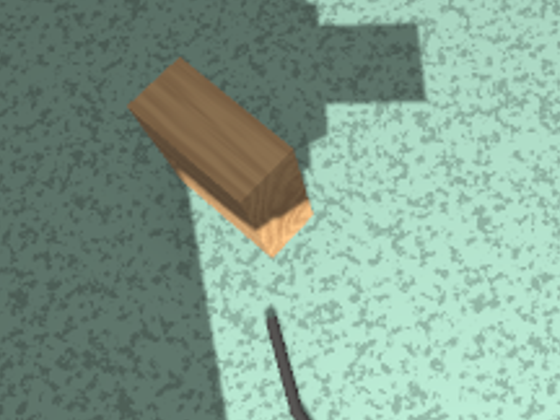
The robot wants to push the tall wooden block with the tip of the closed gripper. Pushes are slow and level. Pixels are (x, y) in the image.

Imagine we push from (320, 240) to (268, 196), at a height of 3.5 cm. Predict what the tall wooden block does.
It slides along with almost no turn.
